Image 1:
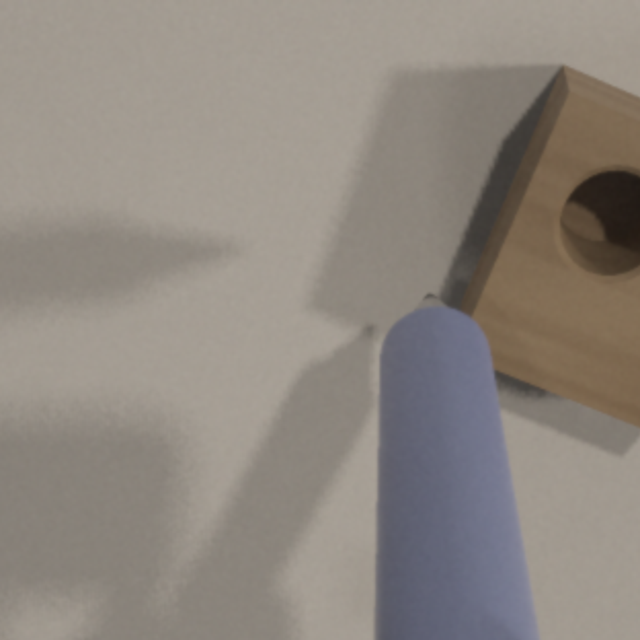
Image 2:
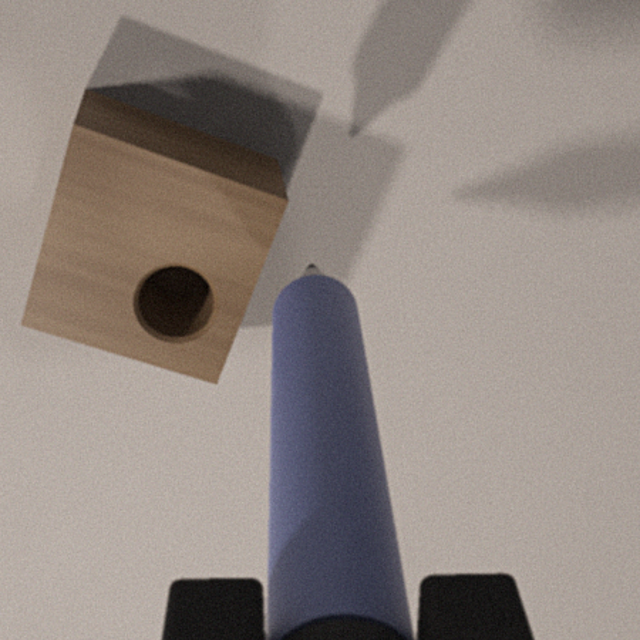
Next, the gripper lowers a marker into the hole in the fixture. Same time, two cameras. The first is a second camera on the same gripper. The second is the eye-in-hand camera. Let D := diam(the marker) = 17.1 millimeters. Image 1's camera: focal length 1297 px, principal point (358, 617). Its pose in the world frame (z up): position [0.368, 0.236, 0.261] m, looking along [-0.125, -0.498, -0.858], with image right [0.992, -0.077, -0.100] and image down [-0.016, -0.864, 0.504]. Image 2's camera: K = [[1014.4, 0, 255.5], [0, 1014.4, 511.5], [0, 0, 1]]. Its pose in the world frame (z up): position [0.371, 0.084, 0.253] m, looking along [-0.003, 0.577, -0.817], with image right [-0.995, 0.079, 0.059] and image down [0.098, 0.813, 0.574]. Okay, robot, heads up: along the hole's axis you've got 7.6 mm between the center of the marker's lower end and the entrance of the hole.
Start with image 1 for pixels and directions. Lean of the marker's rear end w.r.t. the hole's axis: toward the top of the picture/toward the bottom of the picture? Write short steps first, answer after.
Leading end at (430, 298)
50 mm back along its center line: (439, 417)
If it were straight, that would be at (411, 403)
The difference has a component of 13.8 px toward the bottom of the picture
At about 6.76 px/mm, that's 13.8 / 6.76 = 2.0 mm
Its rear end leans asin(2.0 / 50) = 2° that way, so its leading end points toward the top of the picture
So: Down

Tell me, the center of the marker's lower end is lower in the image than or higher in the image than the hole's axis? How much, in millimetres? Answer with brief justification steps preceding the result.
Leading end at (430, 298), hole at (612, 225)
Gap along the axis ≈ 7.6 mm
Pushed straight in, it lands at (432, 285)
Its miss has a component of 64.6 px toward the bottom of the picture
Scale that way ≈ 5.78 px/mm
Offset = 64.6 / 5.78 = 11.2 mm
So: Lower, 11.2 mm

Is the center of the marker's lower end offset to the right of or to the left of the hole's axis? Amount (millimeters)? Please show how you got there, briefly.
Leading end at (430, 298), hole at (612, 225)
Gap along the axis ≈ 7.6 mm
Pushed straight in, it lands at (432, 285)
Its miss has a component of 175.7 px to the left
Scale that way ≈ 5.76 px/mm
Offset = 175.7 / 5.76 = 30.5 mm
So: Left, 30.5 mm

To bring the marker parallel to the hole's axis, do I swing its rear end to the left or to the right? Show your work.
Leading end at (430, 298)
50 mm back along its center line: (439, 417)
If it were straight, that would be at (411, 403)
The difference has a component of 28.3 px to the right
At about 7.15 px/mm, that's 28.3 / 7.15 = 4.0 mm
Its rear end leans asin(4.0 / 50) = 5° that way, so its leading end points to the left
So: Left

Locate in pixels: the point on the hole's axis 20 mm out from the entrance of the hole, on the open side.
(620, 256)

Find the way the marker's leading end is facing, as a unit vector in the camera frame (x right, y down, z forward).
[0.02, -0.54, 0.84]

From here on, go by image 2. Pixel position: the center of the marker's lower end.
(311, 267)

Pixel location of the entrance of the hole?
(176, 304)

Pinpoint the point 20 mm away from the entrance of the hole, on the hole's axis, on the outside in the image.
(175, 341)

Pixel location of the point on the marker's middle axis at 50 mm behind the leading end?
(318, 361)

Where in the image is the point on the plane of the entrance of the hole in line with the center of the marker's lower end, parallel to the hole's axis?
(308, 254)
